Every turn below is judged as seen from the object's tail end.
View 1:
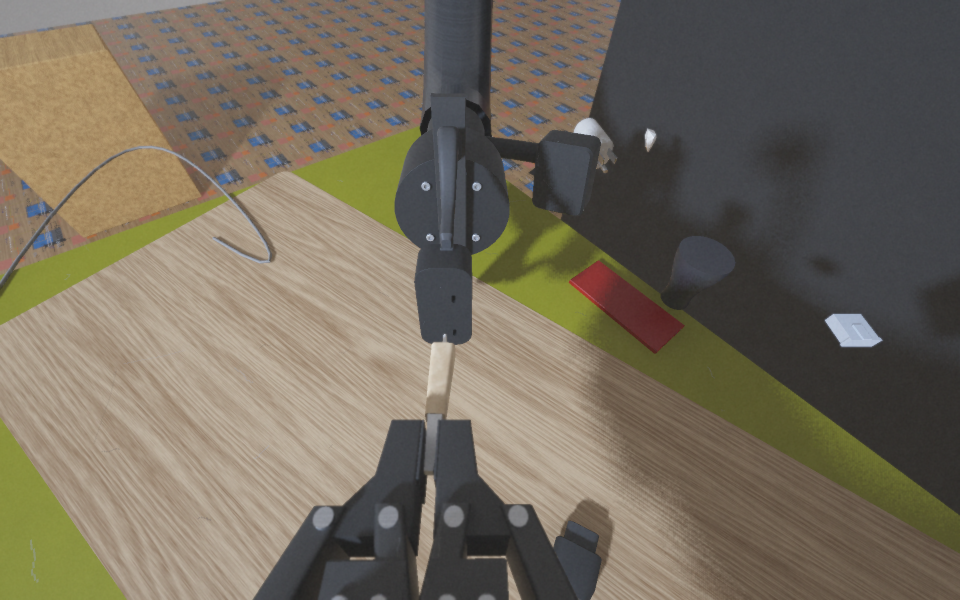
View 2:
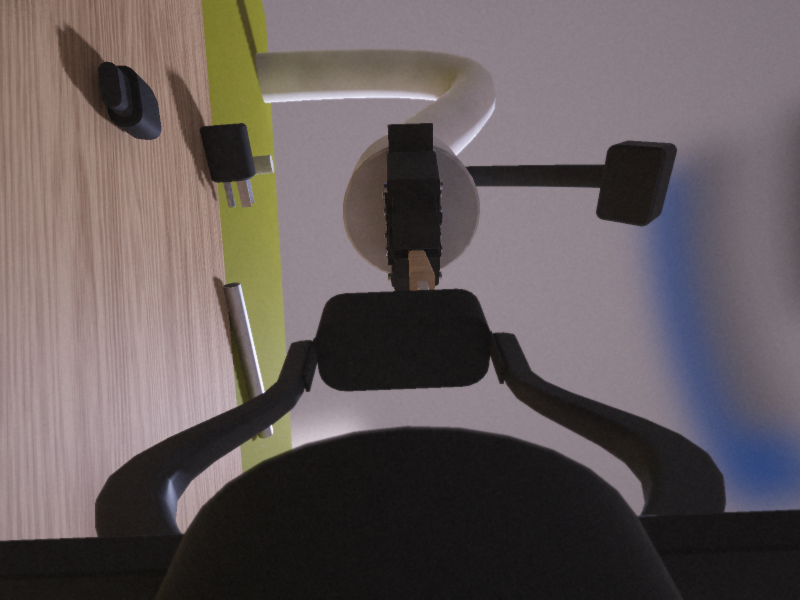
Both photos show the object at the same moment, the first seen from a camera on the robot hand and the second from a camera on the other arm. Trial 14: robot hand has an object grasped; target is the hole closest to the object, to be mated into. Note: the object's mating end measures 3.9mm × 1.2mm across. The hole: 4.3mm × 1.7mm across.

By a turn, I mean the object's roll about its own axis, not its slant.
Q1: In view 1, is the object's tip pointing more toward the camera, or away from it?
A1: Away
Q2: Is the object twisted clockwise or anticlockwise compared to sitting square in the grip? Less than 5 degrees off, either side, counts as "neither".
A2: neither
